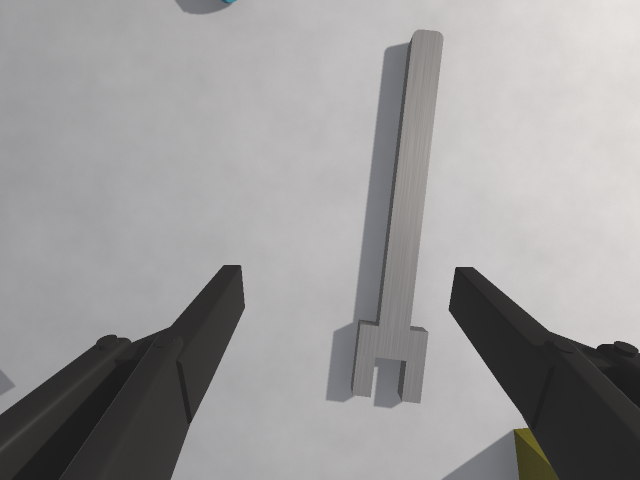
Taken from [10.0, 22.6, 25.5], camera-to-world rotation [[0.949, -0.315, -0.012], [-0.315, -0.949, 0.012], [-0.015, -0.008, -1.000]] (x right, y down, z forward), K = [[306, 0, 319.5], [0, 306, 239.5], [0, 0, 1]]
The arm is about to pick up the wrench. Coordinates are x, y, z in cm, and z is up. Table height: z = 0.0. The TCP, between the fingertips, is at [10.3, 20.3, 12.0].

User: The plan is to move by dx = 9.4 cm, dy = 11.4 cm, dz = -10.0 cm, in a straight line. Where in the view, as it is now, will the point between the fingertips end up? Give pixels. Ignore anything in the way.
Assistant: [407, 88]

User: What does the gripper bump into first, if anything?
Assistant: Nothing

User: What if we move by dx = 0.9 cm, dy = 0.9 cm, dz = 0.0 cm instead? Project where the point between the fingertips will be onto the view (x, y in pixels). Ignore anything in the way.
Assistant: [358, 262]

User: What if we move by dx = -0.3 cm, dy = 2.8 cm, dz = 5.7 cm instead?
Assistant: [316, 219]

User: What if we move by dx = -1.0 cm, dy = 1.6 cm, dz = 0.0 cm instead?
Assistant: [313, 261]

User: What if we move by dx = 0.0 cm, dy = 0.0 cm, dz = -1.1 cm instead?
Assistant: [345, 284]
